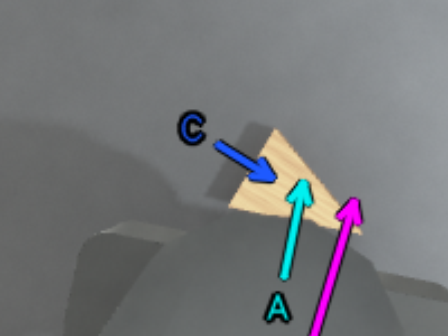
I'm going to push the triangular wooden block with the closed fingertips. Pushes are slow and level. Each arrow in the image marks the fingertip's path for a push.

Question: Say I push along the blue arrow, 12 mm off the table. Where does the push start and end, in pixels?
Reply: From [218, 145] to [271, 177]

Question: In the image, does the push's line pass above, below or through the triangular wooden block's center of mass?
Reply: Through it

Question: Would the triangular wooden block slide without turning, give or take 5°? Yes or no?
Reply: Yes
